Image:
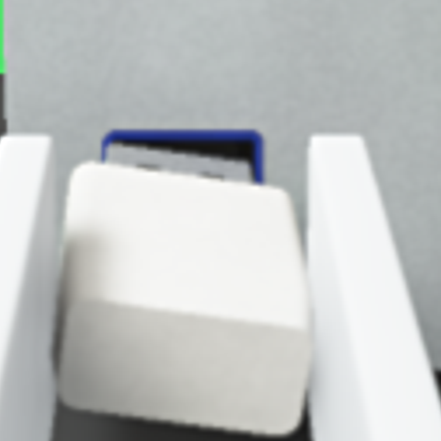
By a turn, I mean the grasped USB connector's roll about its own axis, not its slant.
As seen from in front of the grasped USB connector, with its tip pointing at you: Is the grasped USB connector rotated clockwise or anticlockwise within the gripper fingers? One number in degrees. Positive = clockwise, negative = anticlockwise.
-9
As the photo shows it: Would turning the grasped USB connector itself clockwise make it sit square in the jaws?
no
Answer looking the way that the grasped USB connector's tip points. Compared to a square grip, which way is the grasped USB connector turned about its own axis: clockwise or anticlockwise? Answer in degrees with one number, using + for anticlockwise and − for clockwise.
-9
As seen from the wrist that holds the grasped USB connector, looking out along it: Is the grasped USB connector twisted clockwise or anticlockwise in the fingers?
clockwise
